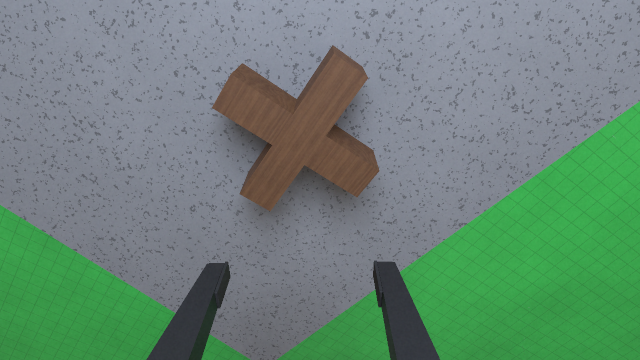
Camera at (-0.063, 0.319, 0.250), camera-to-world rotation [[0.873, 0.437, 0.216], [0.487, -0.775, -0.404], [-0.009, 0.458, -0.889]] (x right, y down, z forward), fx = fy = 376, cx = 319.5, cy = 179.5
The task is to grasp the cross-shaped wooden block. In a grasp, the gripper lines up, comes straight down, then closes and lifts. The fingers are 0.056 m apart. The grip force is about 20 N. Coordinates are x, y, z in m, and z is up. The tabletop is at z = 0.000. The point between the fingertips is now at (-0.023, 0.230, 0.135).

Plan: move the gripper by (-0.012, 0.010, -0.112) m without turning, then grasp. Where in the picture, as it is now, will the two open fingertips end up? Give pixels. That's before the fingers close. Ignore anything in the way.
(257, 134) and (345, 133)

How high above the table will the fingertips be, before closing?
0.023 m

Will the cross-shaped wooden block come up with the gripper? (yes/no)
yes
